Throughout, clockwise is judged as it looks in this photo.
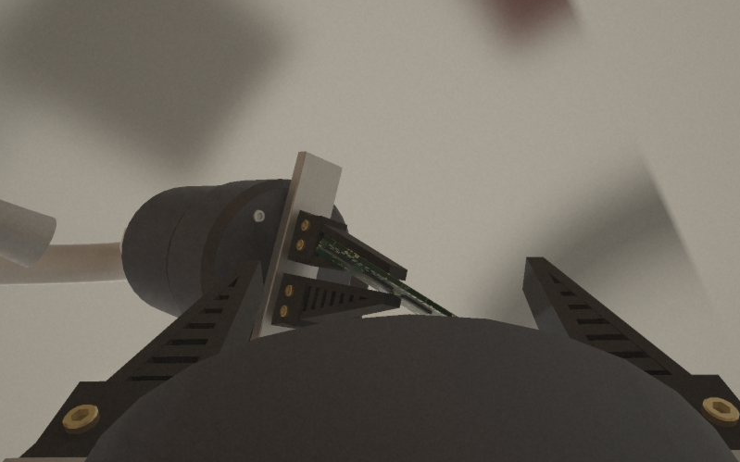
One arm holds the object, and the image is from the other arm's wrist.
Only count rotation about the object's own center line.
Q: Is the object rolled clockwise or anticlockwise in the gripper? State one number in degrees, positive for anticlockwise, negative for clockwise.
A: -18
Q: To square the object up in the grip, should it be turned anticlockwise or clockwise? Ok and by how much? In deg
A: Anticlockwise, 18 degrees
